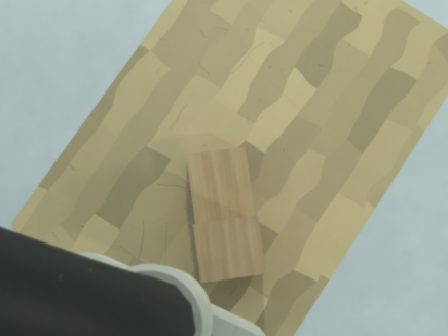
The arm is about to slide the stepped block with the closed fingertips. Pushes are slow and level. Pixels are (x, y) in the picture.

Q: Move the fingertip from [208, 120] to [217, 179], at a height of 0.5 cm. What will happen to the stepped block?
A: It slides along with almost no turn.
